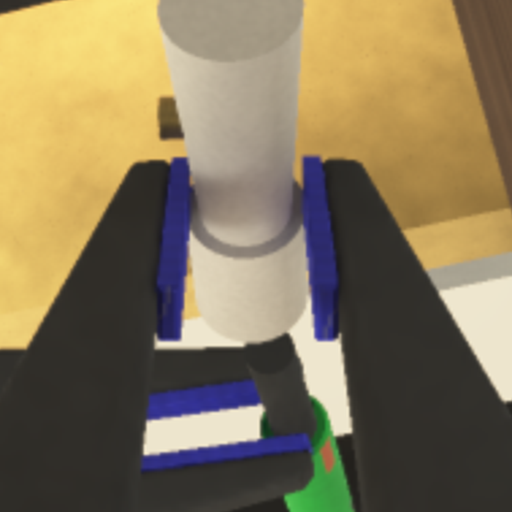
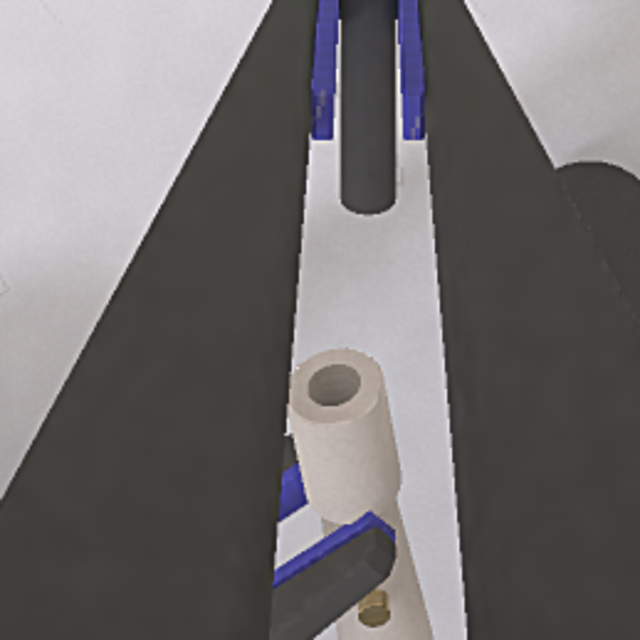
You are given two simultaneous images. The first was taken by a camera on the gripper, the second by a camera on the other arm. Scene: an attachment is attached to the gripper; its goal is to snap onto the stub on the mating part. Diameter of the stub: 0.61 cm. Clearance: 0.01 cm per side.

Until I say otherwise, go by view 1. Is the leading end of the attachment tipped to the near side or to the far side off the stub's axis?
Near side
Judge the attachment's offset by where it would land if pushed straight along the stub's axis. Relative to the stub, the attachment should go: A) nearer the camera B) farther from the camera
B
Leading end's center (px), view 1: (251, 294)
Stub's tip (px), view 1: (269, 349)
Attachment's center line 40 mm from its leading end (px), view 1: (233, 39)
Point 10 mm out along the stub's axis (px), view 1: (258, 316)
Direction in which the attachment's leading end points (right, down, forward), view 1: [0.05, 0.68, 0.73]
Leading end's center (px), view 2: (334, 384)
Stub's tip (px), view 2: (368, 199)
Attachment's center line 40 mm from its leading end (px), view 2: (381, 621)
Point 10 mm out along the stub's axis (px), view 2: (368, 276)
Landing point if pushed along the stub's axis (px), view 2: (332, 194)
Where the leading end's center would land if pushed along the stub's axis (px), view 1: (280, 380)
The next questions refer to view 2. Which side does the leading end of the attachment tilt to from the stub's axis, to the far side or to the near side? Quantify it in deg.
Near side, 6°
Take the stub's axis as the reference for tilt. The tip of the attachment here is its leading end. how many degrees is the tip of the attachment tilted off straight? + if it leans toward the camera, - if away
+6°
